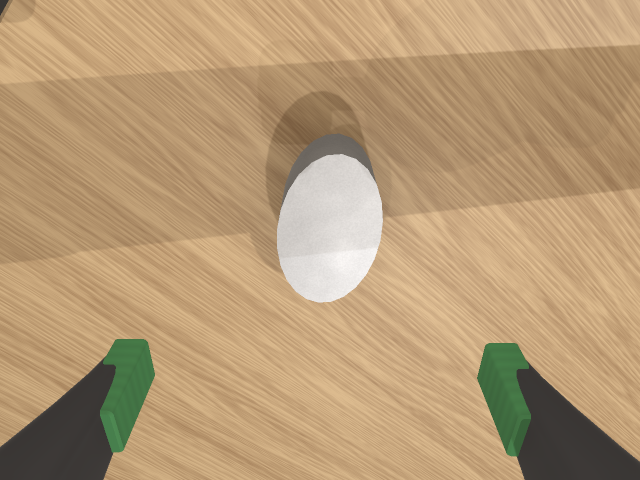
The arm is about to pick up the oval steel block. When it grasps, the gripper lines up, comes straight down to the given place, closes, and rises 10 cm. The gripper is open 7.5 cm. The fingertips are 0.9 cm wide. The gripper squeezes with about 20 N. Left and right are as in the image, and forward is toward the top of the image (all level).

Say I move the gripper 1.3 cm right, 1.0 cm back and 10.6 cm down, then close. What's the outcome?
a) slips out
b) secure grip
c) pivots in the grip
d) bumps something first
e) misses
b
